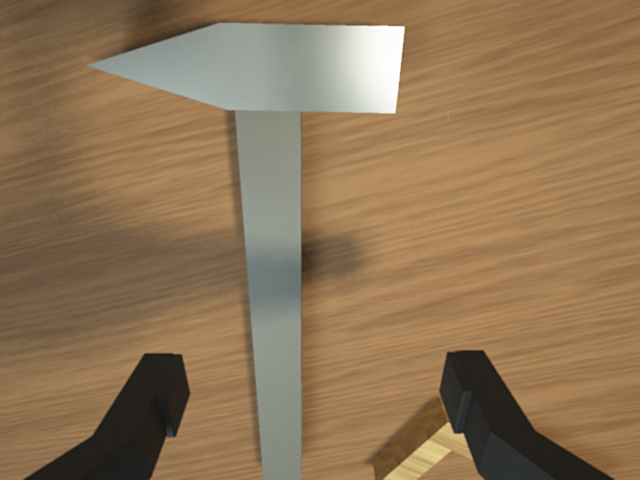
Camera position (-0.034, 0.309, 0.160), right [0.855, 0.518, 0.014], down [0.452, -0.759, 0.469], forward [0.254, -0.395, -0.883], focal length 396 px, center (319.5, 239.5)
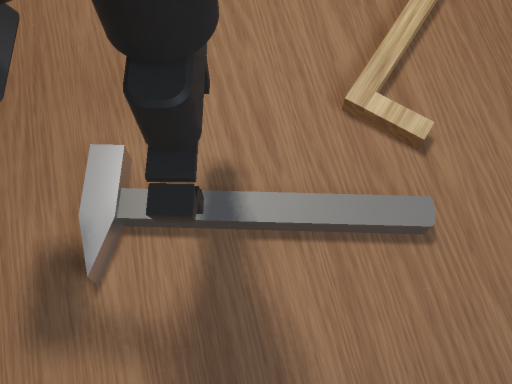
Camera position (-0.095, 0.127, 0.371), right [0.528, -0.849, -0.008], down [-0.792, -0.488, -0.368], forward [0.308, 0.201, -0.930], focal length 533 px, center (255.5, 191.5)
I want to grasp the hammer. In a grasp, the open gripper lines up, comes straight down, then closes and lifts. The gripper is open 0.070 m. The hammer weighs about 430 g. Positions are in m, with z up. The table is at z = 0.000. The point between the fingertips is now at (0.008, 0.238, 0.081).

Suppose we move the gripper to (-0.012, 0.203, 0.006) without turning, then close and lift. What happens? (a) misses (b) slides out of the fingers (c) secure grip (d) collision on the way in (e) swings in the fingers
e

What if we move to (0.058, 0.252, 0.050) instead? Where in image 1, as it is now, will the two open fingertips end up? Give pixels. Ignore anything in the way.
(354, 333) and (547, 332)

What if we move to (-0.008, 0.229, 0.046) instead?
(161, 296) and (361, 295)

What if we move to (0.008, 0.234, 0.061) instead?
(199, 334) and (417, 332)

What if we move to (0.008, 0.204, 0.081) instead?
(144, 442) and (372, 439)
